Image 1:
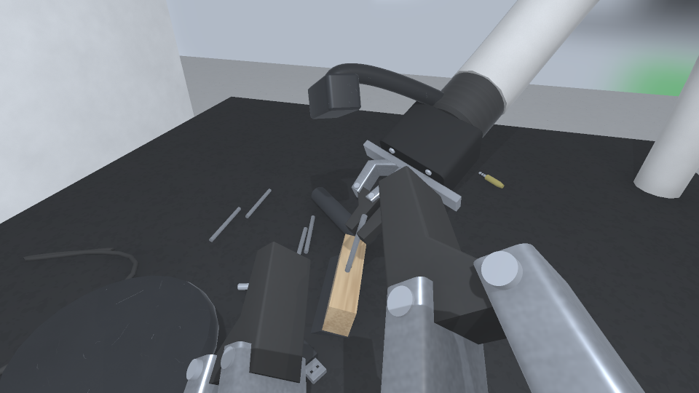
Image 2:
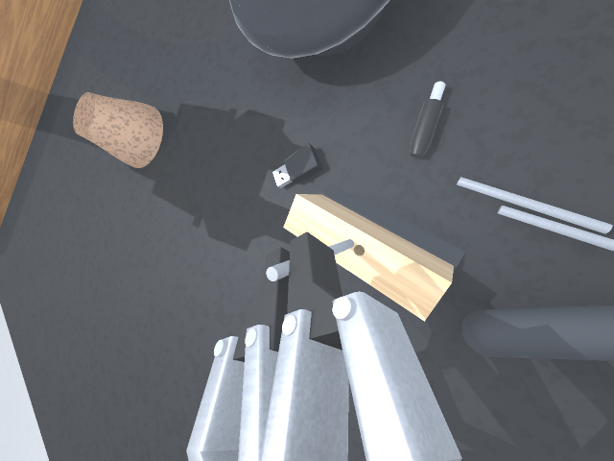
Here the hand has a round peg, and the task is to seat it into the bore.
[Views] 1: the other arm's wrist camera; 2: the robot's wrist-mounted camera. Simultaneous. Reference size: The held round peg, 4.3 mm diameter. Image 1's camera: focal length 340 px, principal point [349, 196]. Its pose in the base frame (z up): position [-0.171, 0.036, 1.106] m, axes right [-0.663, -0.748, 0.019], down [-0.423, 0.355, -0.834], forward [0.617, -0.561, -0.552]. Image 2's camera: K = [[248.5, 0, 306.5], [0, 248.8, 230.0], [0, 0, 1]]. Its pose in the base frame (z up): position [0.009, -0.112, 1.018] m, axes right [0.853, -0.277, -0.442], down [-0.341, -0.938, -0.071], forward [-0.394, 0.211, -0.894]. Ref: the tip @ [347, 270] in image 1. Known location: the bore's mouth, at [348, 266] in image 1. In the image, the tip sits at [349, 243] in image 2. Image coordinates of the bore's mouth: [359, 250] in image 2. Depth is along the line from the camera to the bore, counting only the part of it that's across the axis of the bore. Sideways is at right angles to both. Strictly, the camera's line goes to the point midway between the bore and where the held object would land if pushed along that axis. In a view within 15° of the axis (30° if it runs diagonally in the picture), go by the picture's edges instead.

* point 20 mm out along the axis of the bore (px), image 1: [354, 249]
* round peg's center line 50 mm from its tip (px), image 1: [361, 224]
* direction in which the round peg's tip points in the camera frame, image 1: [-0.22, 0.80, 0.56]
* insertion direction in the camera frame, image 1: [-0.22, 0.80, 0.56]
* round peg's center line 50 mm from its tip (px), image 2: [289, 267]
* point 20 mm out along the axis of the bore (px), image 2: [342, 258]
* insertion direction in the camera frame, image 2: [0.53, -0.10, 0.84]
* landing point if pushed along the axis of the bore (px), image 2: [350, 243]
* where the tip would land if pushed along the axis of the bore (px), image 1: [347, 270]
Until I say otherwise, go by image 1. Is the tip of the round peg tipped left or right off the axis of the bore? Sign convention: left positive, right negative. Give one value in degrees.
0
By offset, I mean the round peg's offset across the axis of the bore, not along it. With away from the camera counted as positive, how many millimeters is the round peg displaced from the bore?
-5.5 mm
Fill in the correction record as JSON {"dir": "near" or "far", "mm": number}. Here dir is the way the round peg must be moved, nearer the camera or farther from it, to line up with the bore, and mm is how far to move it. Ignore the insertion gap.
{"dir": "far", "mm": 5.5}
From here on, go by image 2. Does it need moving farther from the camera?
No.
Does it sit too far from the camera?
Yes.
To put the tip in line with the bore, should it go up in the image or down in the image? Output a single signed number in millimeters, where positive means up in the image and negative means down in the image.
-4.7
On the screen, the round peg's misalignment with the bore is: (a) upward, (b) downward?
(a) upward
